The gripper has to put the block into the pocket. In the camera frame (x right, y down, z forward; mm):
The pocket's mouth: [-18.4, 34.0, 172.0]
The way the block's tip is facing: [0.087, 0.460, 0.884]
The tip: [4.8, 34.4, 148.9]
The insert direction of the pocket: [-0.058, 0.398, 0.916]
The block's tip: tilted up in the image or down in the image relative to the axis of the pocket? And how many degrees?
down, 4°
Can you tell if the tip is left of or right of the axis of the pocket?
right
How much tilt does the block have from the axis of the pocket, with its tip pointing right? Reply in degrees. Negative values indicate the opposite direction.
8
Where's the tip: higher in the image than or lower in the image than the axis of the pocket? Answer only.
lower
